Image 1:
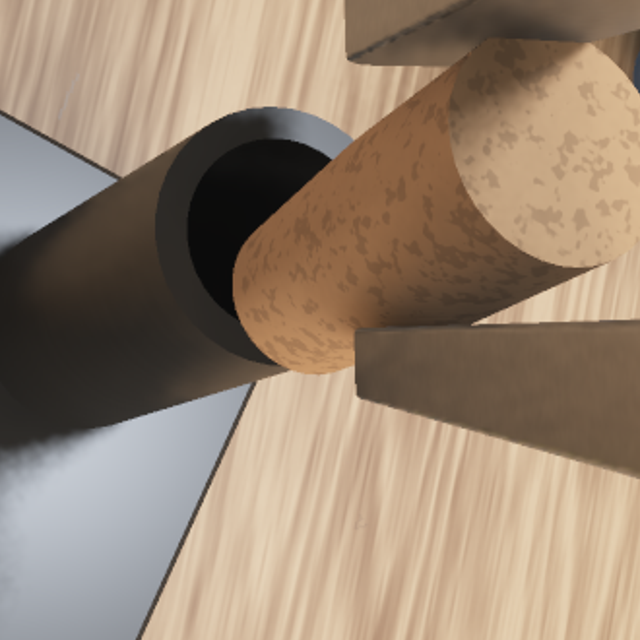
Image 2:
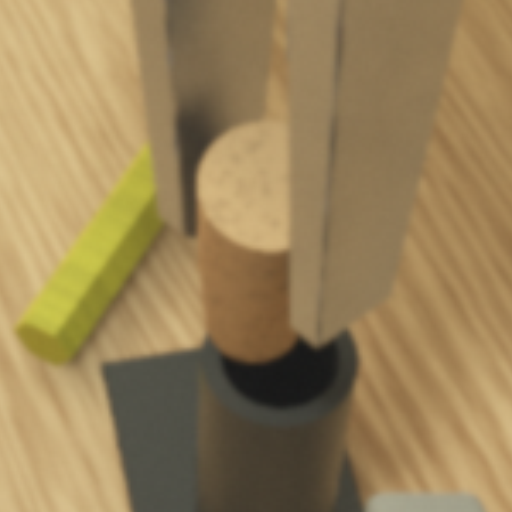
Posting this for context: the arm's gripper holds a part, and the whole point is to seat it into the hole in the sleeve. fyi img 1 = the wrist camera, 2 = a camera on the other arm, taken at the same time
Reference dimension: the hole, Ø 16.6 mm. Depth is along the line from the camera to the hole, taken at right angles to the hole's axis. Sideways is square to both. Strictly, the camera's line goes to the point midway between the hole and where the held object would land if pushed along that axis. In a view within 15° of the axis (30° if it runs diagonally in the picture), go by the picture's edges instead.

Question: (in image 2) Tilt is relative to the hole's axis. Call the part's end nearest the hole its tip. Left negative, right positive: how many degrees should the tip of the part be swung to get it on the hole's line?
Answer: 2°
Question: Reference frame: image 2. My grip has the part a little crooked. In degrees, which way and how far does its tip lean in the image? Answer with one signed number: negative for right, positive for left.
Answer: 2°
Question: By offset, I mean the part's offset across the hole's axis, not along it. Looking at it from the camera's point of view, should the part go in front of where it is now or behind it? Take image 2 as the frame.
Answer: front
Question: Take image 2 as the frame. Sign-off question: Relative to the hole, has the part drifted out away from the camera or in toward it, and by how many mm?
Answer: Out away from the camera, 3.6 mm
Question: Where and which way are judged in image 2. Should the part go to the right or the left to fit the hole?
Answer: It should go to the right.
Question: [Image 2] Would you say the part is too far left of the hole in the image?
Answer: Yes
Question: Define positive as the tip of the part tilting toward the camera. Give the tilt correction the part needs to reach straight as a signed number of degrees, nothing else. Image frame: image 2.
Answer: 9
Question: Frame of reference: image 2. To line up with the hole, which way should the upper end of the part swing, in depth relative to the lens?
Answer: Away from the lens
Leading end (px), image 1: (307, 295)
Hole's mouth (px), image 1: (281, 235)
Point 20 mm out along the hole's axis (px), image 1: (378, 192)
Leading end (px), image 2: (253, 316)
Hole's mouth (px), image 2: (280, 357)
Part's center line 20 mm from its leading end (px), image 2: (262, 251)
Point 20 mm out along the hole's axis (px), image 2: (289, 274)
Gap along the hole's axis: 4.0 mm
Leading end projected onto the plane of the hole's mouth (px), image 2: (251, 332)
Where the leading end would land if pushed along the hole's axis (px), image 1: (289, 301)
